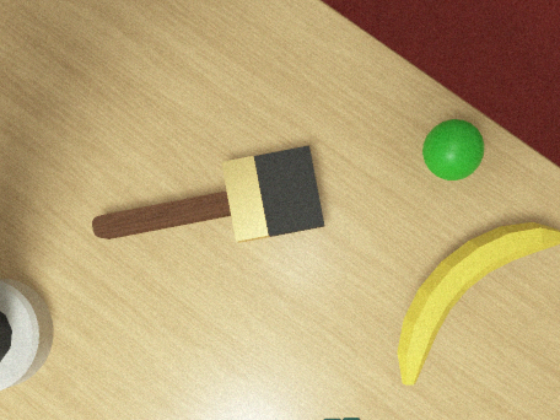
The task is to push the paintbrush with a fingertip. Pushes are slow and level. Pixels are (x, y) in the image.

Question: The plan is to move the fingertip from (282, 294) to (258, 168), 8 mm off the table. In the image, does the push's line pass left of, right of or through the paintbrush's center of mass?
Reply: Right of it

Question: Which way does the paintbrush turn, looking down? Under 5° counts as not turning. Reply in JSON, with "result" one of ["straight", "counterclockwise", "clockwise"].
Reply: {"result": "counterclockwise"}
